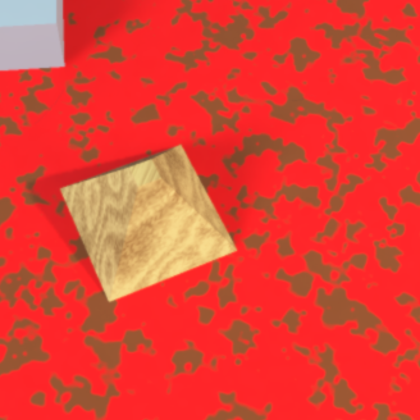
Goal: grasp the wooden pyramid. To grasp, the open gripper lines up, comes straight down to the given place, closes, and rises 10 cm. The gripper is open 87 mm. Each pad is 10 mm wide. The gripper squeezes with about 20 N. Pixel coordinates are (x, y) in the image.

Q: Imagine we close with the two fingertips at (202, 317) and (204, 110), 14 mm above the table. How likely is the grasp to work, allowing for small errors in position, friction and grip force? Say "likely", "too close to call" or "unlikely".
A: unlikely
